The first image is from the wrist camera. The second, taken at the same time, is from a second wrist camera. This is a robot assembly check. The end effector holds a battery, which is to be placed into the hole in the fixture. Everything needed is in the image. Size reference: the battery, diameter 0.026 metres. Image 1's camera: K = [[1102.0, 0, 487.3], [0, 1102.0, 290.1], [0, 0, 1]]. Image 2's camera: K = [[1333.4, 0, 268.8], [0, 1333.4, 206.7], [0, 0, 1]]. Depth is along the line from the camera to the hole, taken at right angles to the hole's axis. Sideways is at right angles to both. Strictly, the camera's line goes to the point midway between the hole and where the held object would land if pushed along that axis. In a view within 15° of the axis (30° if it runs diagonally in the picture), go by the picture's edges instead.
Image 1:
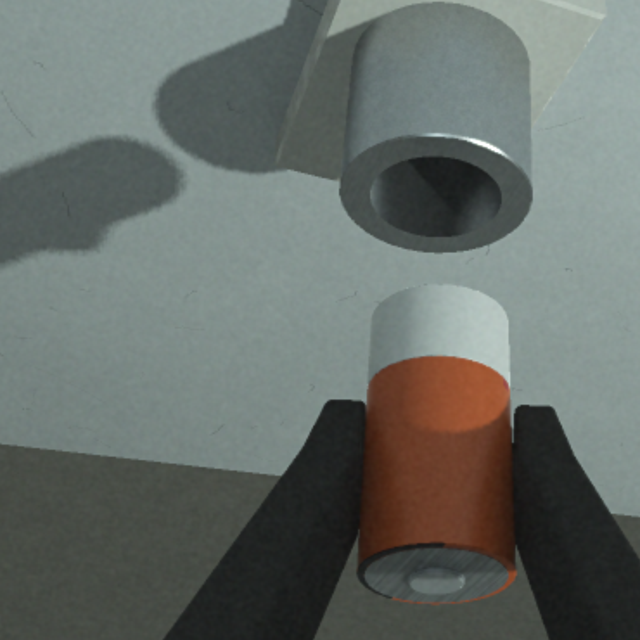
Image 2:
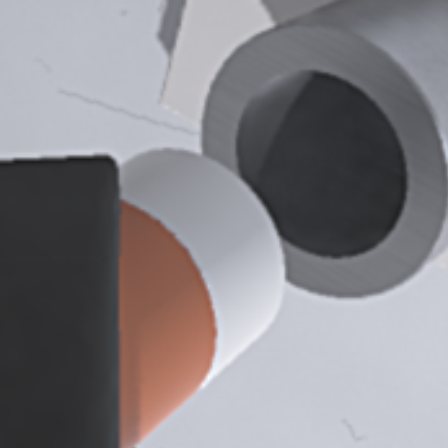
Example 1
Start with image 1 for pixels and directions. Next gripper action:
Tilt the battery's tail end 3° farther from the camera, pivoting on its leading end. Shift the battery 1.6 mm left and 1.3 mm closer to the camera. Then slide it straight in.

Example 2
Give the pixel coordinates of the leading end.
(439, 323)

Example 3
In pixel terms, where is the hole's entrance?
(436, 198)

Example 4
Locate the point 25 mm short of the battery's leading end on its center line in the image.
(438, 440)

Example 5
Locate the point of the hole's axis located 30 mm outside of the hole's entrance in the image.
(431, 325)

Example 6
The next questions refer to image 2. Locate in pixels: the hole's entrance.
(318, 166)

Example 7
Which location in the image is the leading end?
(189, 250)

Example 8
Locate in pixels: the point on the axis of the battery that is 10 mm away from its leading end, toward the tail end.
(143, 284)

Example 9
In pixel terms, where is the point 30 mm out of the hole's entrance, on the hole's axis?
(191, 244)

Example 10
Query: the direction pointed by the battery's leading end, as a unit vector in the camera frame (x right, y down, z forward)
[0.48, -0.36, 0.80]

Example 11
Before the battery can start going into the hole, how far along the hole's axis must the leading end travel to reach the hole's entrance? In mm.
28.6 mm

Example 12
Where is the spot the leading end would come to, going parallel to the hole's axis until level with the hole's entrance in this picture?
(310, 175)

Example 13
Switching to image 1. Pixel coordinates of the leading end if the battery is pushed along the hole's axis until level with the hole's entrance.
(444, 203)
